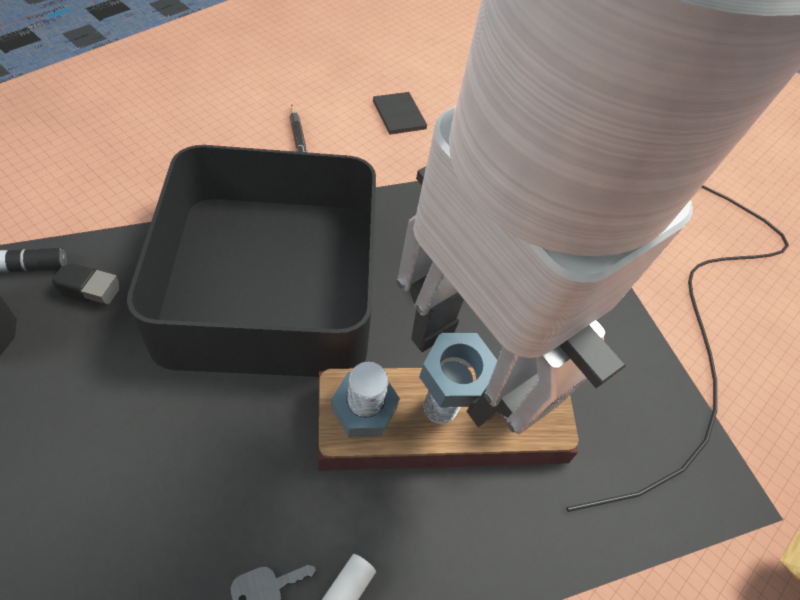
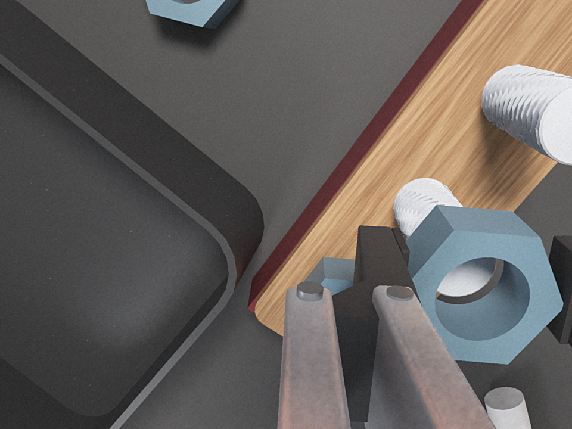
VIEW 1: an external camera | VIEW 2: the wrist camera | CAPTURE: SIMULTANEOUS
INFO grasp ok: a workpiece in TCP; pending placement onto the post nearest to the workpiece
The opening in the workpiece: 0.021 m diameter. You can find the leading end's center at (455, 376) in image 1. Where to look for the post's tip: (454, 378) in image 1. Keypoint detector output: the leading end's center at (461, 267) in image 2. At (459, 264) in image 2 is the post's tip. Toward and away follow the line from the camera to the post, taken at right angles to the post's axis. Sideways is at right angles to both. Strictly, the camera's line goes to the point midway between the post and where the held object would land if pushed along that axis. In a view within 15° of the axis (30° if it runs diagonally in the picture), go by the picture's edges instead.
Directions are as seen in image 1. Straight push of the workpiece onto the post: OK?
Yes. It's lined up and straight, so guide it straight on.
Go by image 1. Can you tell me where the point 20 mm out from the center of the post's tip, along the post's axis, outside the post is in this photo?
(462, 362)
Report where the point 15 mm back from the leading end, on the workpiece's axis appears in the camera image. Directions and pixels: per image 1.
(460, 365)
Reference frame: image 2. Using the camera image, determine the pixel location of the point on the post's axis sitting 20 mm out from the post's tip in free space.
(483, 302)
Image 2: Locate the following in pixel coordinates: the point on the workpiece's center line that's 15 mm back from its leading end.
(479, 295)
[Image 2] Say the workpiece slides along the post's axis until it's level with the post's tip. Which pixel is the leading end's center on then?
(459, 264)
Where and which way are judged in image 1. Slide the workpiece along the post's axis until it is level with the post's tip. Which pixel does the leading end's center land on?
(454, 378)
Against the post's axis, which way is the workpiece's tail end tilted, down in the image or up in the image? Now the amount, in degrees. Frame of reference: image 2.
0.0°
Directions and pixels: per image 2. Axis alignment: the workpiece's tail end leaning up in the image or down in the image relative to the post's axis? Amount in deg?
0.0°
